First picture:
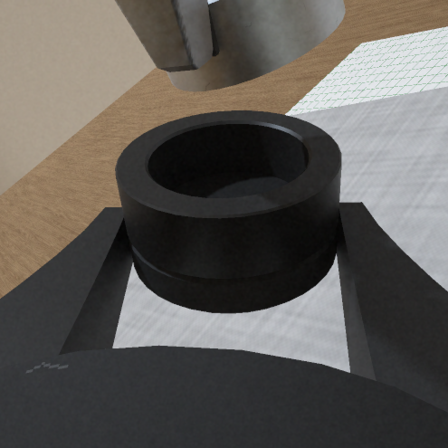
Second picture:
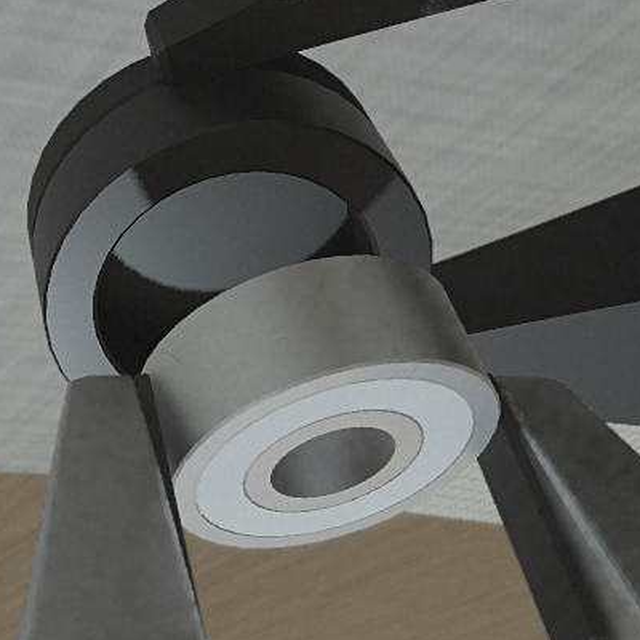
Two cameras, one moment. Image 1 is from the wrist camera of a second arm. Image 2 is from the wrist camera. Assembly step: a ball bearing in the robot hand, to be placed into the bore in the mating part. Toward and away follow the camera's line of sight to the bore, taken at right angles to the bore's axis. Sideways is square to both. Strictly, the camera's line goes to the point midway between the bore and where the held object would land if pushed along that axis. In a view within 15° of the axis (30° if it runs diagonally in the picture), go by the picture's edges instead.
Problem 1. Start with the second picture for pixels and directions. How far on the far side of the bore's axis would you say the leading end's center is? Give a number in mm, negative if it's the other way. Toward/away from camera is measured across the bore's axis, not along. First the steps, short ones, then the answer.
The second picture: leading end at (290, 362), bore at (235, 297)
The first picture: leading end at (254, 41), bore at (228, 154)
Let g be the gap along the axis, d the offset away from the second picture's camera, and s the offset to the right in the second picture
s ≈ 3.0 mm
In the second picture it looks 8.4 mm out along the axis: 0.58 g + 0.82 d - 0.01 s = 8.4
In the first picture it looks 19.1 mm out along the axis: 0.89 g - 0.01 d - 0.45 s = 19.1
Solving: g = 22.9 mm, d = -5.9 mm
=> -5.9

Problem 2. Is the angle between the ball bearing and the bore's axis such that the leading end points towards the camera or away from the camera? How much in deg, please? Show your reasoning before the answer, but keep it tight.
If it were straight, the ball bearing would be seen about 38° from end-on
It's seen about 57° from end-on
Its tail end leans 57 - 38 = 19° away from the camera, so its leading end points towards the camera
=> towards, 19 degrees

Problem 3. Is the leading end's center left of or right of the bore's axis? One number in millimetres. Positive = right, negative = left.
3.0

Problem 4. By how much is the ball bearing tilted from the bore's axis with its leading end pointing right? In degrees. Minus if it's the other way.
-1
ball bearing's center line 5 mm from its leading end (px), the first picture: (244, 13)
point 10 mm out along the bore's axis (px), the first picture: (224, 107)
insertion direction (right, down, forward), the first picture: [0.05, 0.80, 0.60]
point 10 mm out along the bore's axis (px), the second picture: (253, 344)
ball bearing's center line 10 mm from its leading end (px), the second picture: (323, 440)
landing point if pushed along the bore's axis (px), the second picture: (245, 248)
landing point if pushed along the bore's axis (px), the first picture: (258, 159)
